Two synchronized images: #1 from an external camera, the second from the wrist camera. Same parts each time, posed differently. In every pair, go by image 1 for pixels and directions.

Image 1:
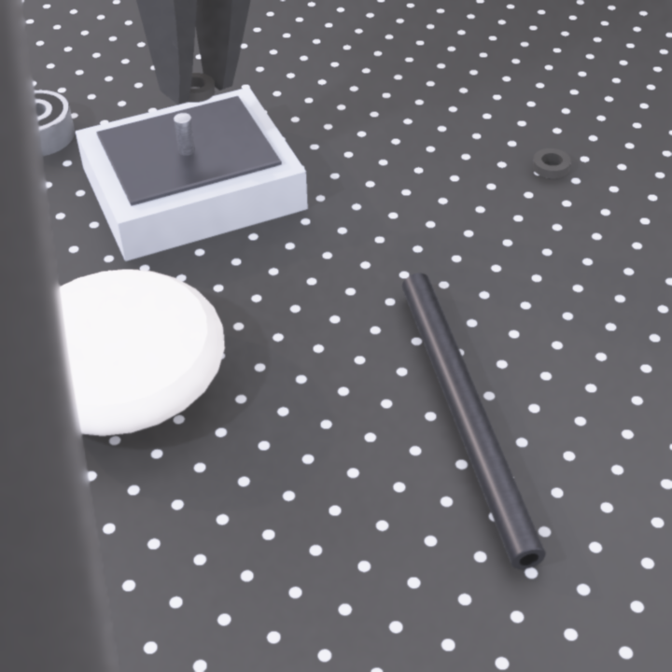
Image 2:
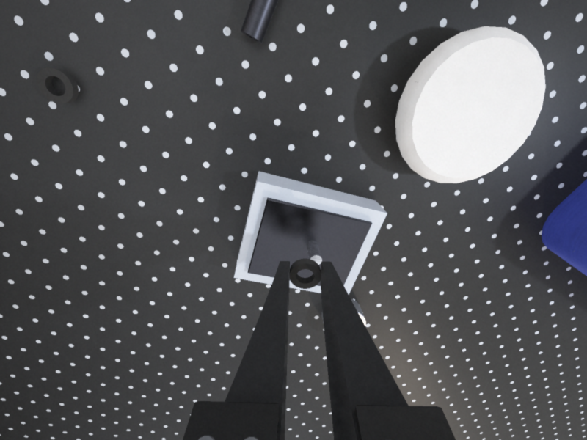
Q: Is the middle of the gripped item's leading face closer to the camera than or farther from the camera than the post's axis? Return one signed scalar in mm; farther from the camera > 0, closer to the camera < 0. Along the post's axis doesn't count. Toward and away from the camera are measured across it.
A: 3.0
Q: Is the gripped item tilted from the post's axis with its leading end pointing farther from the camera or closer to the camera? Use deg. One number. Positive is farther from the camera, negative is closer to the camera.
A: -3
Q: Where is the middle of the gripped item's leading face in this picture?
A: (194, 92)
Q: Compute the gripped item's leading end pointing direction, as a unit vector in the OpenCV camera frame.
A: [-0.04, 0.74, 0.67]

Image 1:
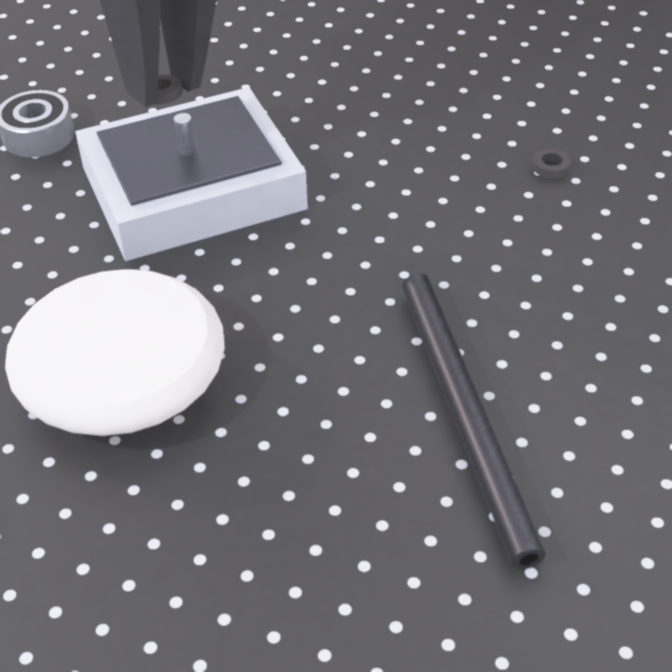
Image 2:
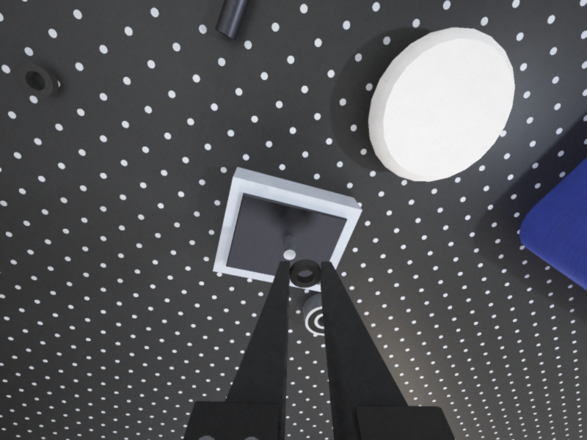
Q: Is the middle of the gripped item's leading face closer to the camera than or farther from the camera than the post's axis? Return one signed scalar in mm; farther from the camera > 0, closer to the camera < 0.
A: -2.9
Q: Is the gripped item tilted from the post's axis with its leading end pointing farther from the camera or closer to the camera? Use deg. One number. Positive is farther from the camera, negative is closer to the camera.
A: -6
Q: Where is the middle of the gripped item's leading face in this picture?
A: (162, 94)
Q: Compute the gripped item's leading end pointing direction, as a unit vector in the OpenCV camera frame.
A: [0.09, 0.76, 0.65]
